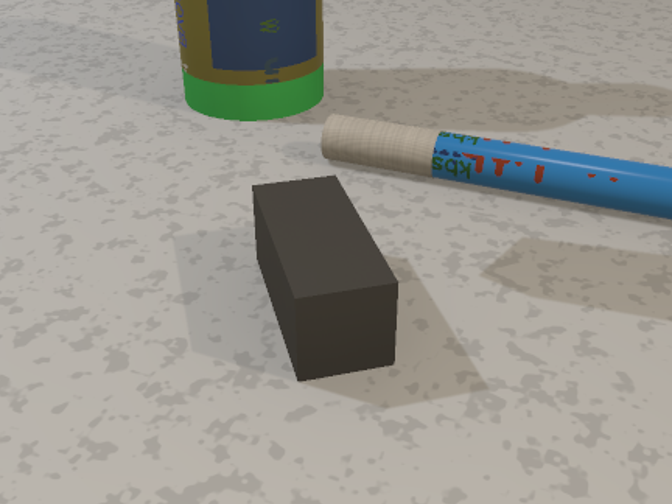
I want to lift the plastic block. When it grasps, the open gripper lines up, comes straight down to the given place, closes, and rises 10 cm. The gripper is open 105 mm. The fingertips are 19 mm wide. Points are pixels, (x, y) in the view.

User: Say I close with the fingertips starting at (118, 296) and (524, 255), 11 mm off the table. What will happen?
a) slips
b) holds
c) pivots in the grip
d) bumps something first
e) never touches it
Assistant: b
